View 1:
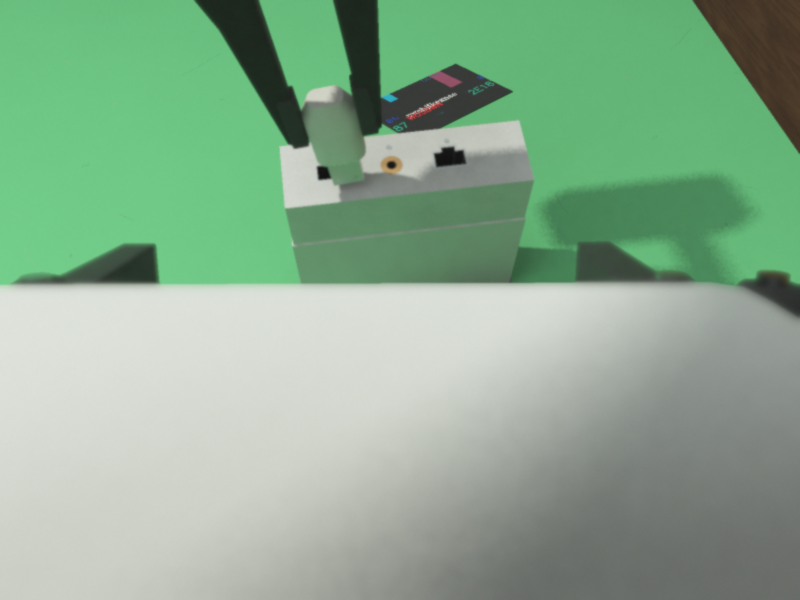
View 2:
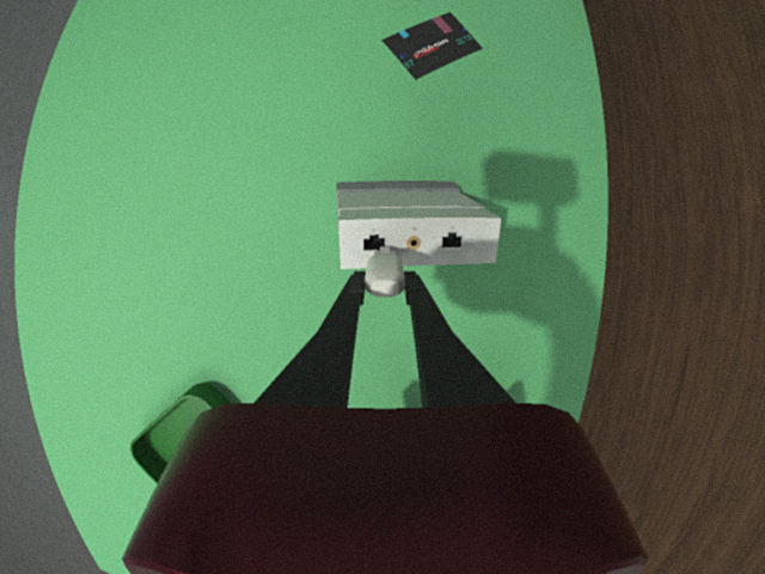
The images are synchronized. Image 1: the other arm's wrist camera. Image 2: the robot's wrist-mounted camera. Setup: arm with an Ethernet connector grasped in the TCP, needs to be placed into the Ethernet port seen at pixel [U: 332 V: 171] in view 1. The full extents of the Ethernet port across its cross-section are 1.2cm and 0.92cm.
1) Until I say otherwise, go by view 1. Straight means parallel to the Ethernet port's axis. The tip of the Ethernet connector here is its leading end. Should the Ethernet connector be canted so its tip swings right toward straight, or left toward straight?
Left
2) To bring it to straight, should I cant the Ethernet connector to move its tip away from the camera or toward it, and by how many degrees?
Tip away from the camera, 1.9°
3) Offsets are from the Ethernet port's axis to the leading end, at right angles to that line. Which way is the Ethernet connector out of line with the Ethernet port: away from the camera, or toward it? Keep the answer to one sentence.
It is out of line toward the camera.
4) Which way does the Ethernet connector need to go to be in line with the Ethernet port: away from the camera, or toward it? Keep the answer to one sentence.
It needs to go away from the camera.
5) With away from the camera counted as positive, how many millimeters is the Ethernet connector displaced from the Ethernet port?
-6 mm
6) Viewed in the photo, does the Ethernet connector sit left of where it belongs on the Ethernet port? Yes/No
No
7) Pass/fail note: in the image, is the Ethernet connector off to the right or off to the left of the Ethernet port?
Off to the right
